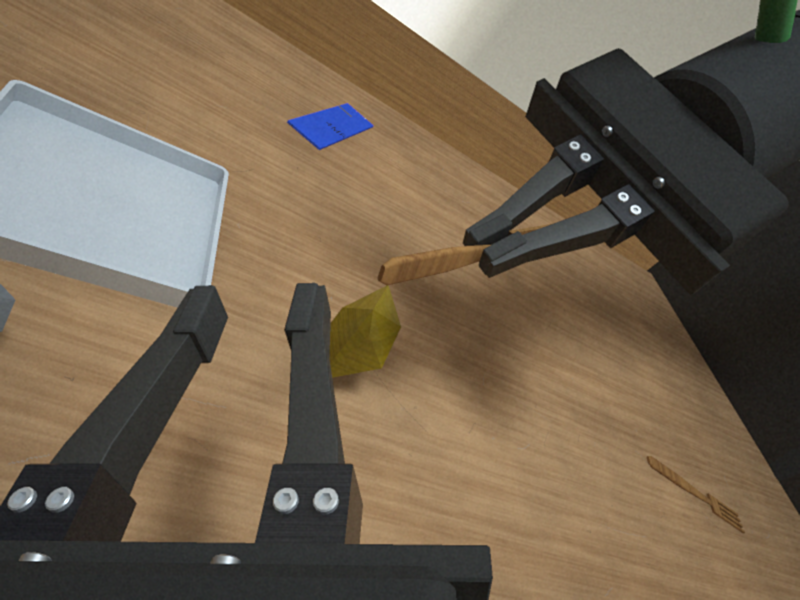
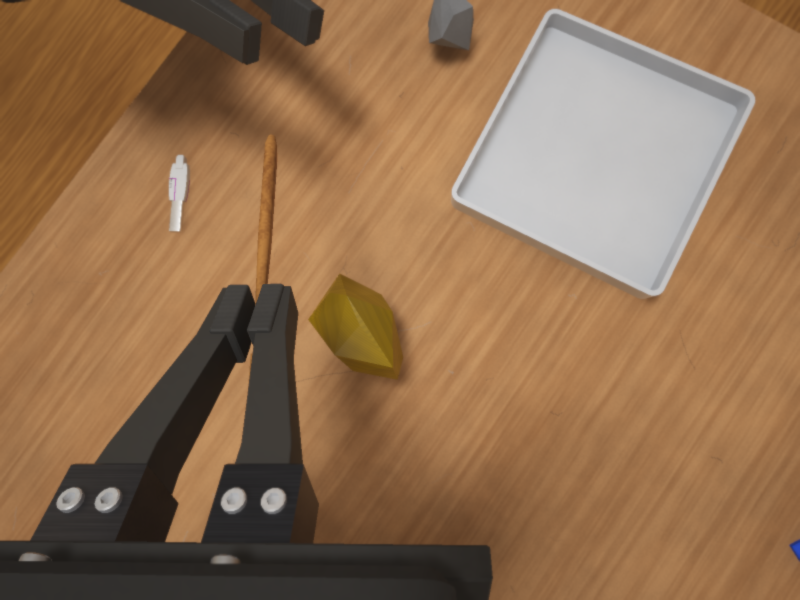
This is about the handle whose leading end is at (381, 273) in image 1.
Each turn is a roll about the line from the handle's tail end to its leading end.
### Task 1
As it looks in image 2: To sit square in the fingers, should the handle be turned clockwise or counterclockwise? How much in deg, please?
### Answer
Counterclockwise, 16°

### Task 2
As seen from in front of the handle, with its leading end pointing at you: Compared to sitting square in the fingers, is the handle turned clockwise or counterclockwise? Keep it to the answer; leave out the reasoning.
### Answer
Counterclockwise

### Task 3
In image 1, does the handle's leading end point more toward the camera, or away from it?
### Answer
Toward

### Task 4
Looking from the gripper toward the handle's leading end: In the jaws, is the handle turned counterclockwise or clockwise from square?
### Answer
Clockwise

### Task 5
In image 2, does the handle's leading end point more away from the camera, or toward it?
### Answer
Away
